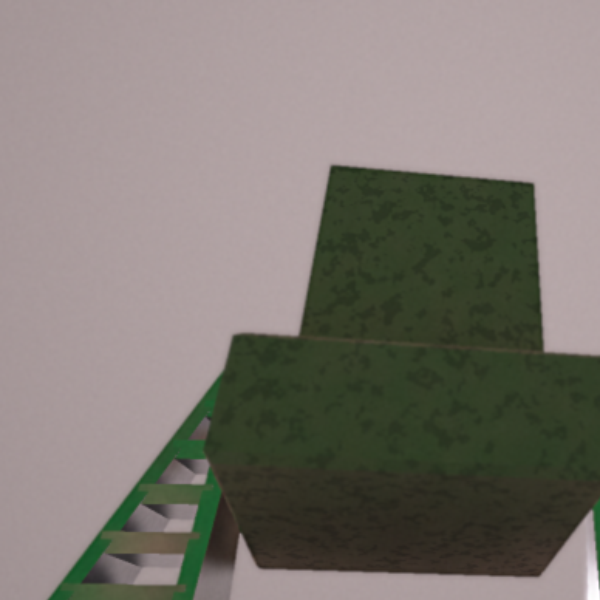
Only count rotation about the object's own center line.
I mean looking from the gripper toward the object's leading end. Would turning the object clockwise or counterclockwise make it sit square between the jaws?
counterclockwise
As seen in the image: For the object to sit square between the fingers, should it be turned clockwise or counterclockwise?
counterclockwise
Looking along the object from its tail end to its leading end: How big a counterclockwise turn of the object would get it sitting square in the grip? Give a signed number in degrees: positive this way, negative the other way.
9
